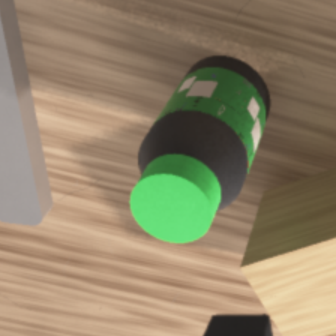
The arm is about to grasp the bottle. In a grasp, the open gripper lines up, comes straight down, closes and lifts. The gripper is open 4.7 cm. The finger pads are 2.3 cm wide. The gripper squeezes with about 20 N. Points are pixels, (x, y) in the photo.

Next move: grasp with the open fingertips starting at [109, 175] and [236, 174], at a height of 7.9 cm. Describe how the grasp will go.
It's held firmly, and lifts cleanly.
